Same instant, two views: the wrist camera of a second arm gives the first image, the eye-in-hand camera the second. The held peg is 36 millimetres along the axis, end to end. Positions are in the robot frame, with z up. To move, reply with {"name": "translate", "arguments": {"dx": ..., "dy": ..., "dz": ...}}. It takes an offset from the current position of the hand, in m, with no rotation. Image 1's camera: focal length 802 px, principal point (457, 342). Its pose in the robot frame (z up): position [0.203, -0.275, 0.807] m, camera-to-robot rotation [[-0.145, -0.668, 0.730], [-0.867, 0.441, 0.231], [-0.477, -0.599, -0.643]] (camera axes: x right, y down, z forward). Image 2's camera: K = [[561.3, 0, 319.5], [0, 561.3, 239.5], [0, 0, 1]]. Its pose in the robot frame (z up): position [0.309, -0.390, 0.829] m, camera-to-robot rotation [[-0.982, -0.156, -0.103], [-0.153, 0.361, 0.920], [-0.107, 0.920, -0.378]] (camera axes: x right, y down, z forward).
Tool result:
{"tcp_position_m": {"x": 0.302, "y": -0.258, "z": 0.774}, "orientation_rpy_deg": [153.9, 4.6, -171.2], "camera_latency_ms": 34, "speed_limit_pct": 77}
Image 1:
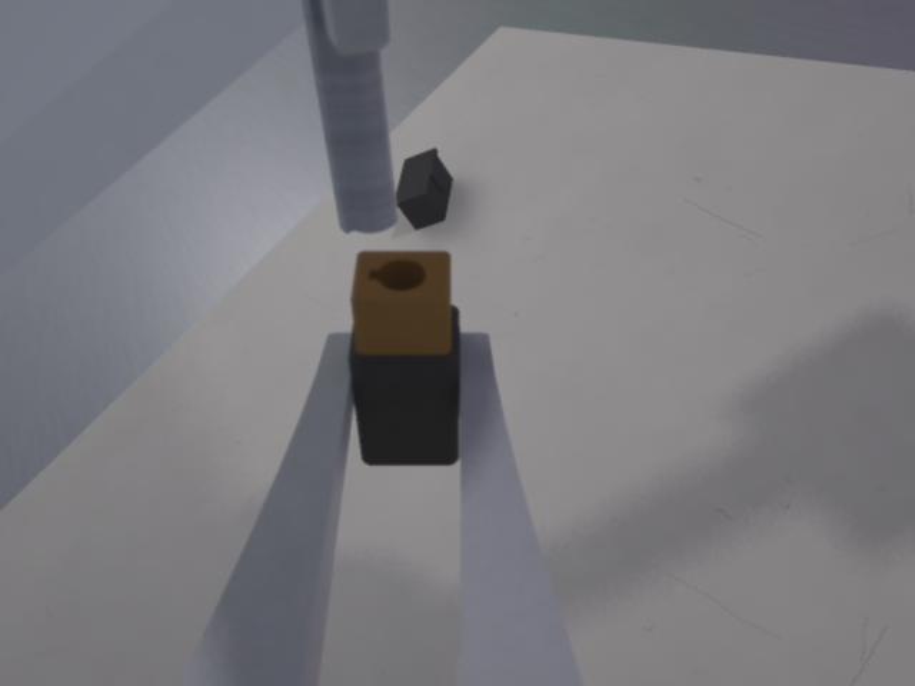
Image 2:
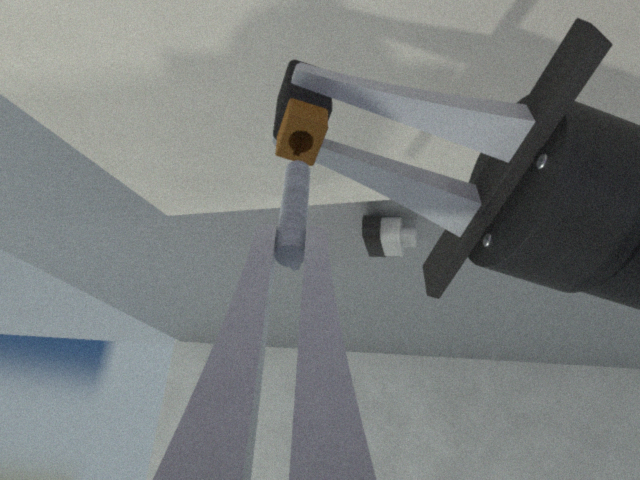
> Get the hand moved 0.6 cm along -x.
{"name": "translate", "arguments": {"dx": -0.006, "dy": 0.000, "dz": 0.000}}

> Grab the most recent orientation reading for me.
[153.9, 4.6, -171.2]

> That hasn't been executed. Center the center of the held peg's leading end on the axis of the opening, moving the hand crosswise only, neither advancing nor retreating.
{"name": "translate", "arguments": {"dx": 0.000, "dy": -0.003, "dz": -0.002}}
